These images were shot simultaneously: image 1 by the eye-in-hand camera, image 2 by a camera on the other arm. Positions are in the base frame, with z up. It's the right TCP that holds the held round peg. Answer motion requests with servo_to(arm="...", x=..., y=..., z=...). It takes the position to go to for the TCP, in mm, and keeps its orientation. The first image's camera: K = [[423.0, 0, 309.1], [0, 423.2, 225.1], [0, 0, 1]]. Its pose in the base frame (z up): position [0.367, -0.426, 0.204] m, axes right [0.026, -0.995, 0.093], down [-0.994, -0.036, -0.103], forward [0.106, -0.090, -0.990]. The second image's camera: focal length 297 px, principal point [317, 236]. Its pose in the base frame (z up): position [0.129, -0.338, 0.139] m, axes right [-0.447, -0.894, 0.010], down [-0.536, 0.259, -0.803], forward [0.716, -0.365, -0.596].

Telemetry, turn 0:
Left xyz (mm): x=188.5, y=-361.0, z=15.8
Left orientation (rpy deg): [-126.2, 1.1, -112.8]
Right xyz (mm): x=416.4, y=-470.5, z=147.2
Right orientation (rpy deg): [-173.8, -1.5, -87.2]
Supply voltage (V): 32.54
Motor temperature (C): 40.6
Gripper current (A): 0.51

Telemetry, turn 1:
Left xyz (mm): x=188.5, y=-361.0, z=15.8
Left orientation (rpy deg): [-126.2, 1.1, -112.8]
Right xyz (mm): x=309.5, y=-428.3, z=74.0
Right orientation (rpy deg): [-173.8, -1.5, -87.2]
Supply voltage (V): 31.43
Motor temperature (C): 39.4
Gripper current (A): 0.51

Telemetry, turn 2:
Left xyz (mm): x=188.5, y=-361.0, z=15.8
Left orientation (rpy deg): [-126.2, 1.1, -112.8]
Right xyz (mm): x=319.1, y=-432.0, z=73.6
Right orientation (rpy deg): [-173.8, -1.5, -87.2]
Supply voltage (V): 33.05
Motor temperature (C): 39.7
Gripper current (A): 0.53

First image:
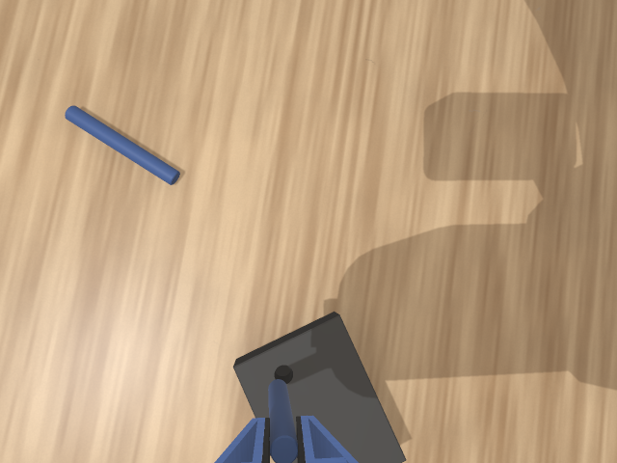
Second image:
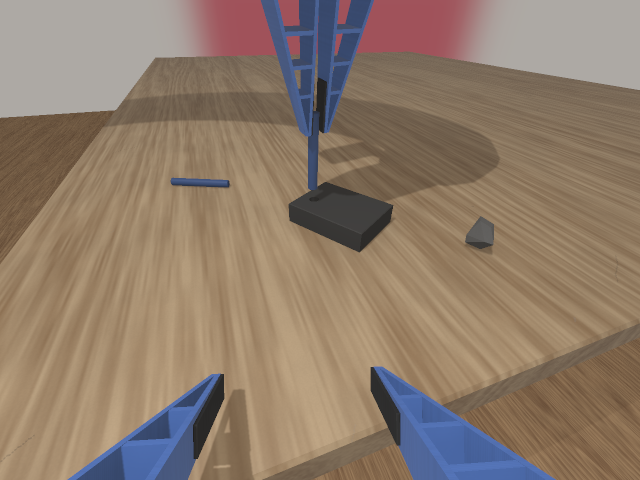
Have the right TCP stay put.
servo_to(arm="right", x=319.1, y=-432.0, z=73.6)

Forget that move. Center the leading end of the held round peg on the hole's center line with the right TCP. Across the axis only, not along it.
servo_to(arm="right", x=321.7, y=-434.7, z=73.6)
